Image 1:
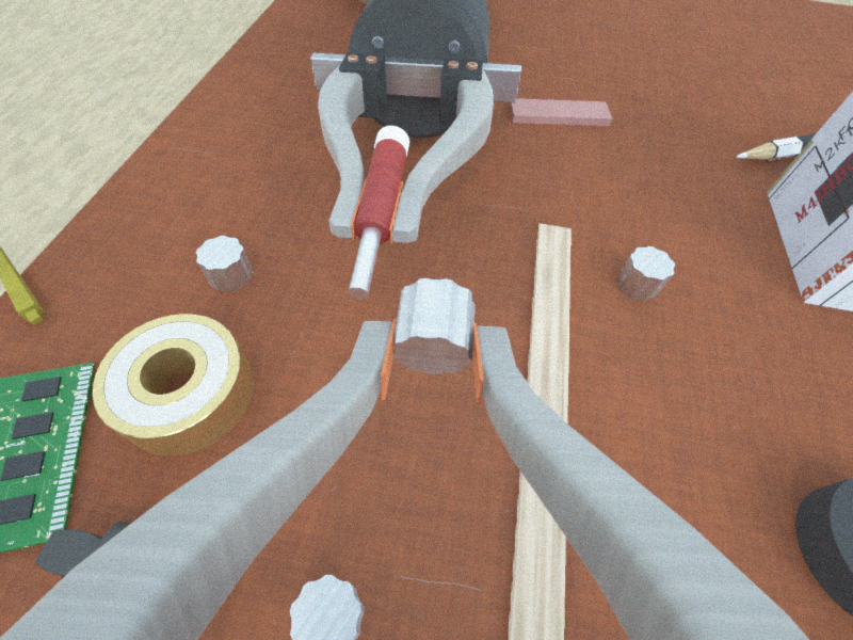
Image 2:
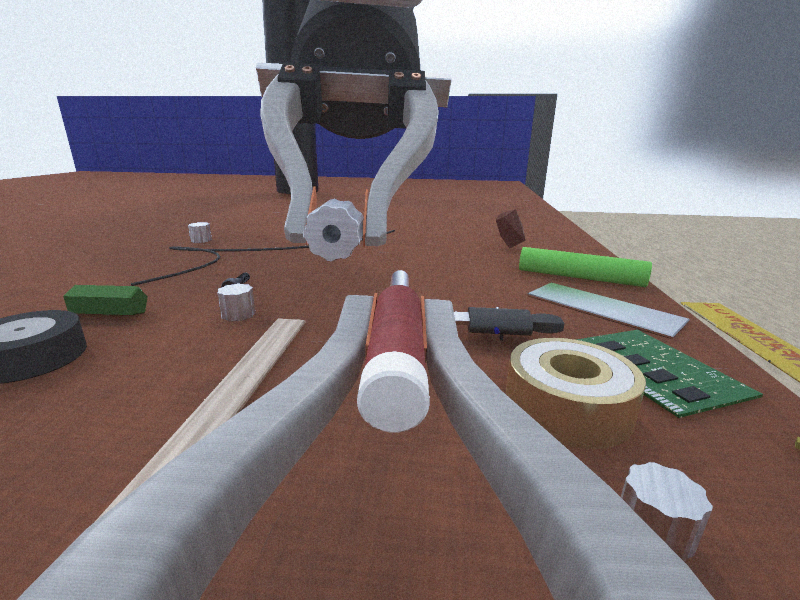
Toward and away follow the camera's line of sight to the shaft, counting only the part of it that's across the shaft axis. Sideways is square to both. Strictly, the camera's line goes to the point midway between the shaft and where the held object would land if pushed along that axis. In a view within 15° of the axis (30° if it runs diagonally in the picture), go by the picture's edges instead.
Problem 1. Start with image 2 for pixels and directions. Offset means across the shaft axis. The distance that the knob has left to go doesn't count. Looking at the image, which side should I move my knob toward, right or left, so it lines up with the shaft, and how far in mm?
Right, 25.1 mm
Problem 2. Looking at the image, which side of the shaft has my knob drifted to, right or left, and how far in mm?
Left, 25.1 mm
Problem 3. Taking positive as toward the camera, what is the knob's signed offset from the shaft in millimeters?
+3.4 mm
